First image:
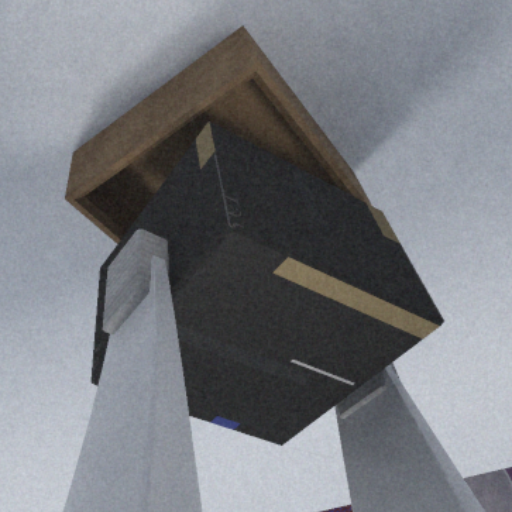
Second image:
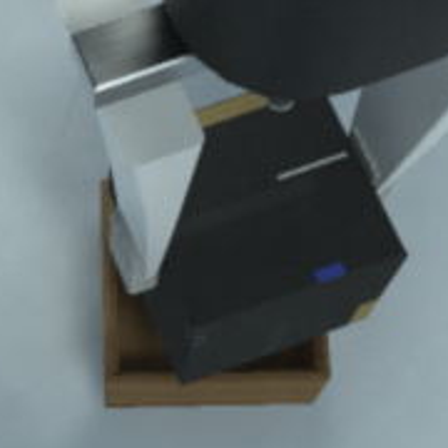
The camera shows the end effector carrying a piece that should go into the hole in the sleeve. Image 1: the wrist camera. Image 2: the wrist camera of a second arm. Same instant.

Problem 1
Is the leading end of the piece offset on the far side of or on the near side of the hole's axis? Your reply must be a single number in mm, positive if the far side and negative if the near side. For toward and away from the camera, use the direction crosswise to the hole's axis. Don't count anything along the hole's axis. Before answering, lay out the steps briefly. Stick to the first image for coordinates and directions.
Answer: The first image: leading end at (235, 238), hole at (225, 209)
The second image: leading end at (234, 268), hole at (213, 275)
Let g be the gap along the axis, d the offset away from the first image's camera, and s the offset to the right in the first image
s ≈ 1.3 mm
In the first image it looks 8.6 mm out along the axis: 0.64 g + 0.77 d = 8.6
In the second image it looks 5.4 mm across the axis (right is positive): 0.99 d + 0.16 s = 5.4
Solving: g = 7.1 mm, d = 5.2 mm
Answer: 5.2

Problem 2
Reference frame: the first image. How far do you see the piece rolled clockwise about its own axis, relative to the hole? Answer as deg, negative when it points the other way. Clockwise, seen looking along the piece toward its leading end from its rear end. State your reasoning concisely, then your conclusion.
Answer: Across its leading end, its midline runs from (152, 200) to (310, 272)
Matched to the hole, that would run from (176, 178) to (286, 289)
So it's rolled about 20° counterclockwise
Answer: -20

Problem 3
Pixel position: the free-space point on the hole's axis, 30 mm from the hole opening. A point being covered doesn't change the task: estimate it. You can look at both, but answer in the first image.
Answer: (241, 286)

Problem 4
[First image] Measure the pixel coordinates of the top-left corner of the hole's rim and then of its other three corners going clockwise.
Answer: (83, 200), (253, 81), (362, 218), (204, 305)

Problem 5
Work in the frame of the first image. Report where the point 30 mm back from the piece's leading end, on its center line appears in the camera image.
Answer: (253, 322)

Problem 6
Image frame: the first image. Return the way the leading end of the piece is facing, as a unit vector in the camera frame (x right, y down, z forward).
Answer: [-0.02, -0.57, 0.82]

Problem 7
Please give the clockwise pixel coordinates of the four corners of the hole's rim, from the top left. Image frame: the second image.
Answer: (114, 190), (303, 186), (317, 365), (118, 368)

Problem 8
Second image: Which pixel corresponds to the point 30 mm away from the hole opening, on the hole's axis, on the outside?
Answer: (226, 225)

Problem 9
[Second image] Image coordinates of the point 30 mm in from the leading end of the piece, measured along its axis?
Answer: (251, 215)

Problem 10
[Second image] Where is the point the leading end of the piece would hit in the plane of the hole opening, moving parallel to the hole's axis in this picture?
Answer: (230, 279)

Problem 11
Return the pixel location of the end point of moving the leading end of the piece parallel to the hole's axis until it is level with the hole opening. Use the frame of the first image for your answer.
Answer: (232, 221)
